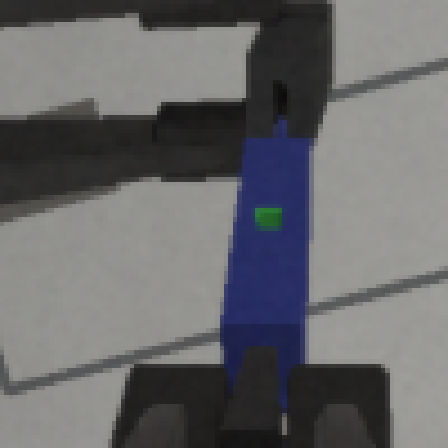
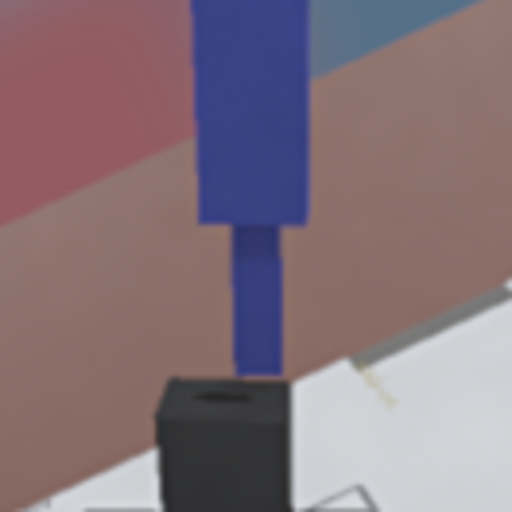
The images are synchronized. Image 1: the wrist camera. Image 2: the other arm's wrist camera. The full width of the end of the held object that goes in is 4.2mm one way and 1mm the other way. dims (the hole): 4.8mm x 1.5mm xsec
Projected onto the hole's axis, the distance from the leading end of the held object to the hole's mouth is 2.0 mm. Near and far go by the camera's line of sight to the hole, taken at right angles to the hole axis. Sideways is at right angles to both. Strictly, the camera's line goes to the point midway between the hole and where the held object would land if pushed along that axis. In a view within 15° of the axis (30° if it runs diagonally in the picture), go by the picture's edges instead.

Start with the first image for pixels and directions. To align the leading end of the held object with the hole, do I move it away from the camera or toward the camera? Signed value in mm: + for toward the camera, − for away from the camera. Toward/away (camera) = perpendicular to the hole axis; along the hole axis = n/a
3
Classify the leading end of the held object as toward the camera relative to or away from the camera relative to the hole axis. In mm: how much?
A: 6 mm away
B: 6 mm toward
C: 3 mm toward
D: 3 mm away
D
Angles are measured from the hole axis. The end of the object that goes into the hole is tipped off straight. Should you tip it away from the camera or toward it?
toward
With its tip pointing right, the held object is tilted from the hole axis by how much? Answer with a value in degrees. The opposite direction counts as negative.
-5
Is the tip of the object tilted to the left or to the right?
The tip is tilted to the left.
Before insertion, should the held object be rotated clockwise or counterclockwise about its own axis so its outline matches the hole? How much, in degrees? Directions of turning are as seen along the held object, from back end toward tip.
Can't tell exactly from this view: somewhere between 9° clockwise and 20° counterclockwise. I'd look again from closer, or from another side.
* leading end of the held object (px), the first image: (282, 132)
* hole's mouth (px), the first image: (280, 101)
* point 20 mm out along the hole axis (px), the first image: (257, 163)
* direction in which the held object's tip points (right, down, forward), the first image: [-0.01, -0.49, 0.87]
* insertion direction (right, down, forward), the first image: [0.08, -0.49, 0.87]
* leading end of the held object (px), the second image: (259, 374)
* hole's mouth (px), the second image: (224, 396)
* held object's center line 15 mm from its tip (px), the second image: (255, 198)
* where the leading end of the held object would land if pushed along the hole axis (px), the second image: (259, 394)
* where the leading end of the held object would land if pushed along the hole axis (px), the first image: (284, 127)
